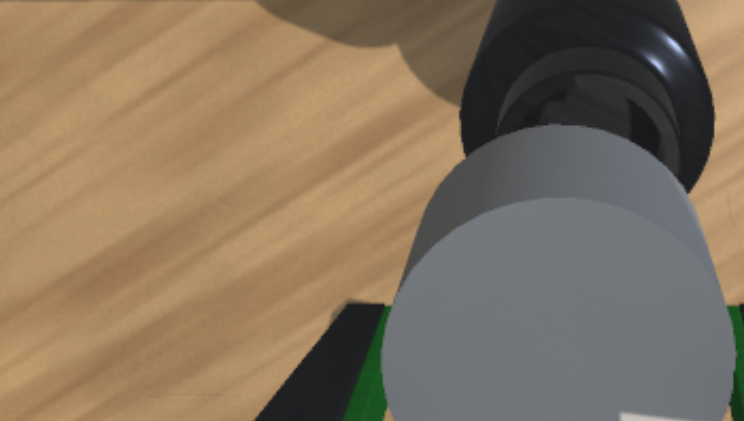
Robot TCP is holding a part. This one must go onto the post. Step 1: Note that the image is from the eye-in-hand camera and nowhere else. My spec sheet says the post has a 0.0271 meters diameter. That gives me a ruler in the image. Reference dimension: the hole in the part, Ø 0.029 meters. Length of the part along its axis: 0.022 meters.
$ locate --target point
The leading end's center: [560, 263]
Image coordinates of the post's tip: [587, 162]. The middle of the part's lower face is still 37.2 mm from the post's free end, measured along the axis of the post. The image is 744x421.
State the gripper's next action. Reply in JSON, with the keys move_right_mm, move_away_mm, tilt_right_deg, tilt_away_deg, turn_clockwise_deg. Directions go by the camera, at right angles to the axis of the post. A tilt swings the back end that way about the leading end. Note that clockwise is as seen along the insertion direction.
{"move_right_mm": 3.0, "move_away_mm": 2.0, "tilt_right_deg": -1, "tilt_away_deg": 2, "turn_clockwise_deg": 0}
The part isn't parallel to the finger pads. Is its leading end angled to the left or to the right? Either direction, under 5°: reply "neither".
neither
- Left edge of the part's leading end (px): [414, 261]
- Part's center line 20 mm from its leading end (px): [559, 353]
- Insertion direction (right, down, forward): [-0.01, -0.24, 0.97]
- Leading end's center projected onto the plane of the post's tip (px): [566, 148]
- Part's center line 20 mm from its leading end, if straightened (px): [555, 359]
